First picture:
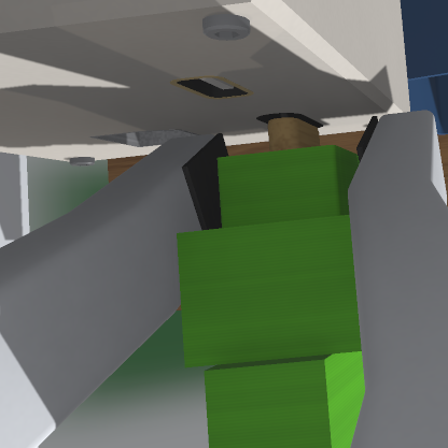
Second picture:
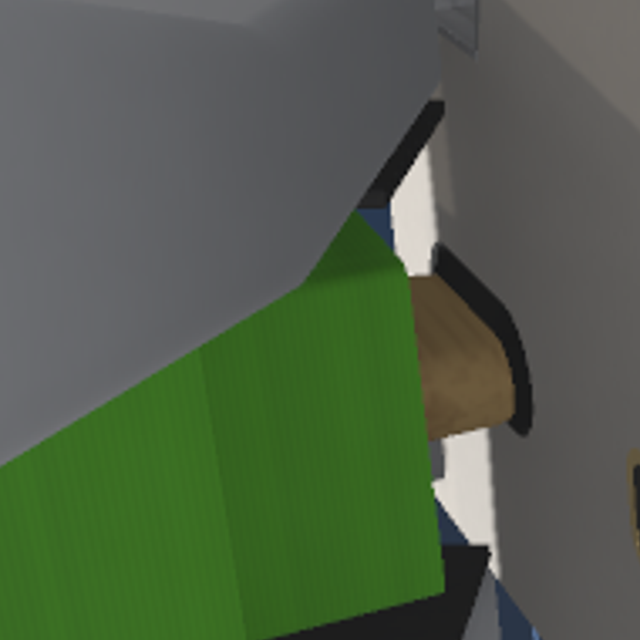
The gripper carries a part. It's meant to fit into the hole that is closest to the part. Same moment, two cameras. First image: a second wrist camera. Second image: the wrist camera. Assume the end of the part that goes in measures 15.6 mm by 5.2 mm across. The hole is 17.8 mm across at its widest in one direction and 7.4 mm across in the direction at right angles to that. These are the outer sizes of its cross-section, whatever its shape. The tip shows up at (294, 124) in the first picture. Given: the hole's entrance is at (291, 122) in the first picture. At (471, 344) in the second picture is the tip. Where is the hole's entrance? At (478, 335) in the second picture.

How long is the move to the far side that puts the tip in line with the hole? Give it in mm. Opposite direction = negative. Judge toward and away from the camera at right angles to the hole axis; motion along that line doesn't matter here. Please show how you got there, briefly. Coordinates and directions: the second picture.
The second picture: tip at (471, 344), hole at (478, 335)
The first picture: tip at (294, 124), hole at (291, 122)
Let g be the gap along the axis, d the offset away from the second picture's camera, and s the offset downward in the second picture
s ≈ 0.4 mm
In the second picture it looks 0.5 mm out along the axis: 0.97 g + 0.25 d = 0.5
In the first picture it looks 0.4 mm across the axis (right is positive): 0.67 d + 0.74 s = 0.4
Solving: g = 0.5 mm, d = 0.2 mm
So: -0.2
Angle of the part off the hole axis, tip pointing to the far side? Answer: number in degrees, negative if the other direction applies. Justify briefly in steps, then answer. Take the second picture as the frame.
If it were straight, the part would be seen about 75° from end-on
It's seen about 76° from end-on
Its tail end leans 76 - 75 = 1° to the far side, so its tip points to the near side
So: -1
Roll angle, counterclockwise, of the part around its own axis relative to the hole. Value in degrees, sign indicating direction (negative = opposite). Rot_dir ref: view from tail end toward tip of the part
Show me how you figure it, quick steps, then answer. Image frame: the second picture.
Across its tip, its midline runs from (466, 305) to (475, 383)
Matched to the hole, that would run from (466, 305) to (475, 383)
So it's rolled about 0°
So: 0
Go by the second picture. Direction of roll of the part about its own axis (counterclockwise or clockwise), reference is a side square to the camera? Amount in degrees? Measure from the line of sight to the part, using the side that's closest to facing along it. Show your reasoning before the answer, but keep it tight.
Across its tip, its midline runs from (466, 305) to (475, 383)
Square to the camera, that would run from (461, 302) to (480, 386)
So it's rolled about 24° clockwise
So: Clockwise, 24°
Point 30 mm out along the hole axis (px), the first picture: (305, 295)
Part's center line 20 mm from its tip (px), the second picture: (111, 422)
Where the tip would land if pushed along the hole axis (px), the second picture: (479, 342)
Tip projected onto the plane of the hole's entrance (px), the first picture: (294, 122)
